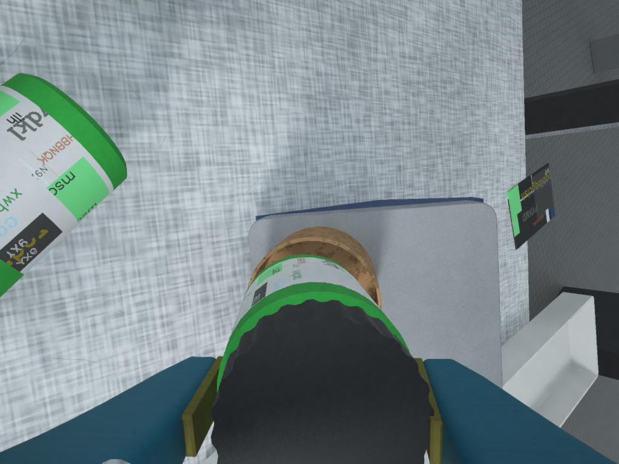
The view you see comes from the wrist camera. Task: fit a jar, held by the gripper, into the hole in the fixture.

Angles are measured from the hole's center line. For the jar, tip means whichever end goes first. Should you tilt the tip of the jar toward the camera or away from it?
toward
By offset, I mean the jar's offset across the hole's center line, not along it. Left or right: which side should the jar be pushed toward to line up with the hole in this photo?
right
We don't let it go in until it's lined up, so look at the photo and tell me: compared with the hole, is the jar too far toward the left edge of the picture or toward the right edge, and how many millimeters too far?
Toward the left edge, 2 mm
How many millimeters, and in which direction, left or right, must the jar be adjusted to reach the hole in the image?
2 mm, right
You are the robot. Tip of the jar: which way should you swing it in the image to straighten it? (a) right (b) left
a
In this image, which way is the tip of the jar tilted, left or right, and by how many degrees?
Left, 9 degrees
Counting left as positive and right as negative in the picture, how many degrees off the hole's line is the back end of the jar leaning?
-9°
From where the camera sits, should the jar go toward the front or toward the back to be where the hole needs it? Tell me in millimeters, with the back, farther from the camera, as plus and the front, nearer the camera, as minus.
-1 mm
